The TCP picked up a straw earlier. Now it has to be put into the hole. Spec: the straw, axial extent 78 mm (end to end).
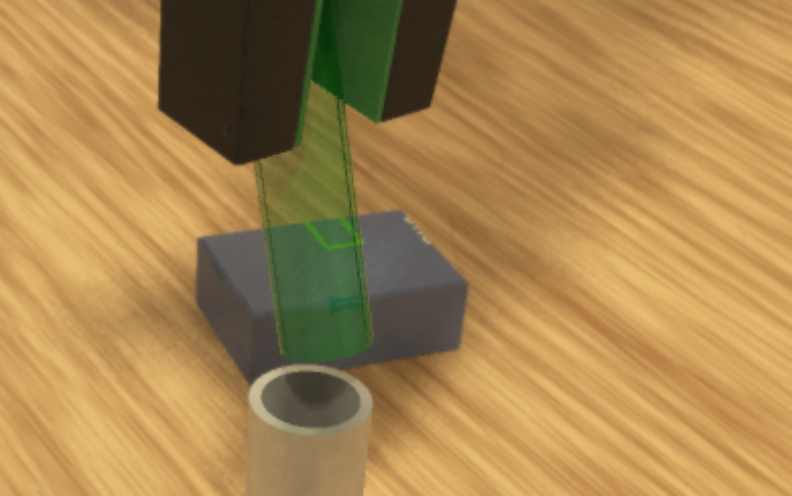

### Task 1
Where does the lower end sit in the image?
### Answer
[326, 345]
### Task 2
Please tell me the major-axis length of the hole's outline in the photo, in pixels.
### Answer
100 px
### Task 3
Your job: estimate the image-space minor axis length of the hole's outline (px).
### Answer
56 px
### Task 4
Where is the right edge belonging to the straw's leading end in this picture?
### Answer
[373, 340]
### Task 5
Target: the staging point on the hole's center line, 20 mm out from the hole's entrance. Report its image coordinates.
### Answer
[323, 236]
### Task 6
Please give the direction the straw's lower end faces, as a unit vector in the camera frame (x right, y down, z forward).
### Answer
[0.12, 0.91, 0.39]
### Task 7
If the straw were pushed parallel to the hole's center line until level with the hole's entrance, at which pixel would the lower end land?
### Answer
[324, 378]
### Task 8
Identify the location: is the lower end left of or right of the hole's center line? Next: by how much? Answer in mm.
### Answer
Right, 1 mm
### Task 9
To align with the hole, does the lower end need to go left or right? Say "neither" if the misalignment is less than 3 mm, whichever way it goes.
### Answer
neither
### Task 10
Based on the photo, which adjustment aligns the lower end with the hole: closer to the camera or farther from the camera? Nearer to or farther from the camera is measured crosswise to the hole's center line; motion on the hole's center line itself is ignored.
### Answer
Closer
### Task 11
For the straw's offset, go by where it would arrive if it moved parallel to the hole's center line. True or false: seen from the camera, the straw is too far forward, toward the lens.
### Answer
False
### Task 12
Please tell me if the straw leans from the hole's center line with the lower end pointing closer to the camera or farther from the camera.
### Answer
Closer
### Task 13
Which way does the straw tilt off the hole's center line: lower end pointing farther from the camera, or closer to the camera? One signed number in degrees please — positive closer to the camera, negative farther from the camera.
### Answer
14
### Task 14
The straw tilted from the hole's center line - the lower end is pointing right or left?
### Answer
Right
